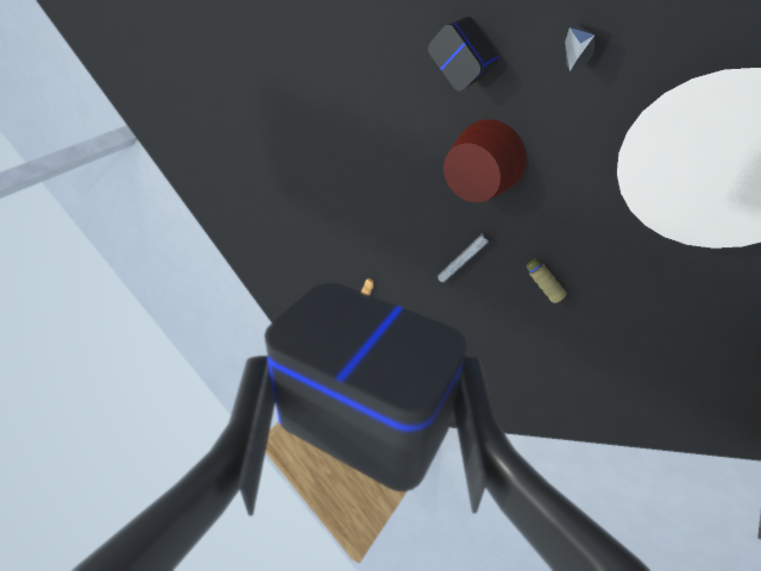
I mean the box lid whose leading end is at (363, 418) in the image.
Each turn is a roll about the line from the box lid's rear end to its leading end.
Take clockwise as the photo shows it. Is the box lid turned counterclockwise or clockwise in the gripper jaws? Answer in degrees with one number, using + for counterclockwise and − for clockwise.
-31
